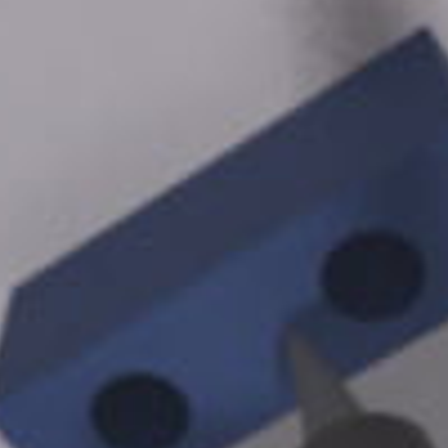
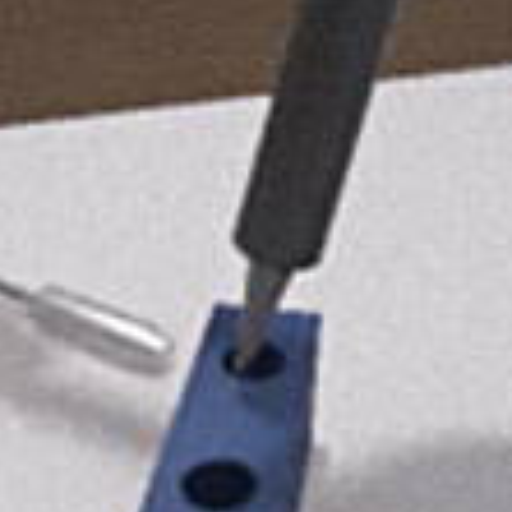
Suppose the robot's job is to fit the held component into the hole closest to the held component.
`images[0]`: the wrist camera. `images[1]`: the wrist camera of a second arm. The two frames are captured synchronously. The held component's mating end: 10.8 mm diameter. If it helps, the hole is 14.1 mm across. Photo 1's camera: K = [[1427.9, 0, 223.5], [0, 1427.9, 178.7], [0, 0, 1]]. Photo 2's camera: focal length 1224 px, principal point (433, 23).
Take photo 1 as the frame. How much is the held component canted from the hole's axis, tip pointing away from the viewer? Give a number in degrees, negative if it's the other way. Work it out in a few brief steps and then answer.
Tip at (295, 339)
20 mm back along its center line: (341, 438)
If it were straight, that would be at (303, 430)
The difference has a component of 15.9 px away from the viewer
At about 6.96 px/mm, that's 15.9 / 6.96 = 2.3 mm
Its rear end leans asin(2.3 / 20) = 7° that way, so its tip points toward the viewer
So: -7

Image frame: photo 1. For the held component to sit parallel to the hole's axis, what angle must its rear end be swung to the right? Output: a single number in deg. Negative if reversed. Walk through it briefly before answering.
Tip at (295, 339)
20 mm back along its center line: (341, 438)
If it were straight, that would be at (303, 430)
The difference has a component of 36.0 px to the right
At about 8.47 px/mm, that's 36.0 / 8.47 = 4.3 mm
Its rear end leans asin(4.3 / 20) = 12° that way, so its tip points to the left
So: -12

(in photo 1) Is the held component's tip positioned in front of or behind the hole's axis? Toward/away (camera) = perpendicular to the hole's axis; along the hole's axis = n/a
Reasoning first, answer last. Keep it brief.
Photo 1: tip at (295, 339), hole at (373, 276)
Photo 2: tip at (240, 370), hole at (254, 360)
Let g be the gap along the axis, d the offset away from photo 1's camera, and s the offset to the right in photo 1
s ≈ -11.2 mm
In photo 1 it looks 6.1 mm out along the axis: 0.5 g + 0.86 d + 0.05 s = 6.1
In photo 2 it looks -1.8 mm out along the axis: 0.82 g - 0.32 d + 0.47 s = -1.8
Solving: g = 5.9 mm, d = 4.3 mm
So: Behind

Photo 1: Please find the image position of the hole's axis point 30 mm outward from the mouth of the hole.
(398, 408)

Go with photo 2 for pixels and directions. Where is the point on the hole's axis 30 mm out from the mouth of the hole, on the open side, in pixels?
(261, 234)

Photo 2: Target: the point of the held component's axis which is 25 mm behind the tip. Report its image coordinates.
(274, 256)

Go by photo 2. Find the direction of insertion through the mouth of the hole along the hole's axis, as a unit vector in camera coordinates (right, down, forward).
[-0.10, 0.94, 0.32]

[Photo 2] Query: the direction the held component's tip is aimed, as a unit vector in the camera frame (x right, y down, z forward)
[-0.29, 0.94, 0.18]

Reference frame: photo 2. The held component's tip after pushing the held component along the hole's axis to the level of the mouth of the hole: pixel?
(239, 395)

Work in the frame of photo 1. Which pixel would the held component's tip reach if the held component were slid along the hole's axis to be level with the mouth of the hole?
(293, 315)

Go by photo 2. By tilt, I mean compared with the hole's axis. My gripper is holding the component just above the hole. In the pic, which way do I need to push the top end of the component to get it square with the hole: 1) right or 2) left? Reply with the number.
2

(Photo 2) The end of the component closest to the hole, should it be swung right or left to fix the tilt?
It should be swung right.
